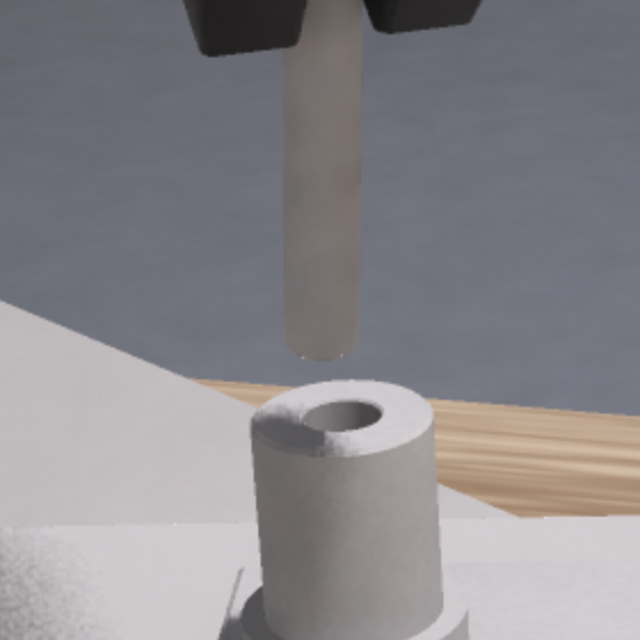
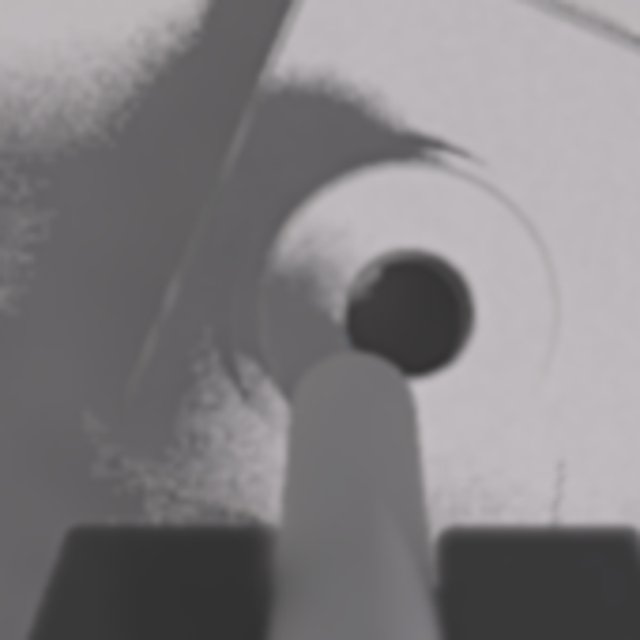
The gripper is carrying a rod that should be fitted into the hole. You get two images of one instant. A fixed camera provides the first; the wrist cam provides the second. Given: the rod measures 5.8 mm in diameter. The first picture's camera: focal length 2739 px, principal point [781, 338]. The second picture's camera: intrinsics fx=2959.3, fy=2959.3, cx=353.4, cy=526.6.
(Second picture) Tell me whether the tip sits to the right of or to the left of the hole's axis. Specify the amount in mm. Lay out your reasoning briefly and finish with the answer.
Tip at [353, 411], hole at [408, 313]
Gap along the axis ≈ 8.3 mm
Pushed straight in, it lands at [353, 409]
Its miss has a component of 55.0 px to the left
Scale that way ≈ 20.8 px/mm
Offset = 55.0 / 20.8 = 2.6 mm
Answer: left, 2.6 mm

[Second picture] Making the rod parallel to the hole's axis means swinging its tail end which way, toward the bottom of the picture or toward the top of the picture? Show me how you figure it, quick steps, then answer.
Tip at [353, 411]
30 mm back along its center line: [353, 600]
If it were straight, that would be at [353, 422]
The difference has a component of 179.1 px toward the bottom of the picture
At about 28.24 px/mm, that's 179.1 / 28.24 = 6.3 mm
Its tail end leans asin(6.3 / 30) = 12° that way, so its tip points toward the top of the picture
Answer: up

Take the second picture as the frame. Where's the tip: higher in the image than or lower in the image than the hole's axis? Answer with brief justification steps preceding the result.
Tip at [353, 411], hole at [408, 313]
Gap along the axis ≈ 8.3 mm
Pushed straight in, it lands at [353, 409]
Its miss has a component of 96.2 px toward the bottom of the picture
Scale that way ≈ 20.83 px/mm
Offset = 96.2 / 20.83 = 4.6 mm
Answer: lower
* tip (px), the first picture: [321, 345]
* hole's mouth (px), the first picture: [341, 414]
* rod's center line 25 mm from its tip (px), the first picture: [322, 60]
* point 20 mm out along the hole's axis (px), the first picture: [326, 179]
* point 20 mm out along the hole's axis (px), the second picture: [417, 303]
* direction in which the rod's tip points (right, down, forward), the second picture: [0.00, -0.26, 0.97]
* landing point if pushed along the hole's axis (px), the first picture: [327, 442]
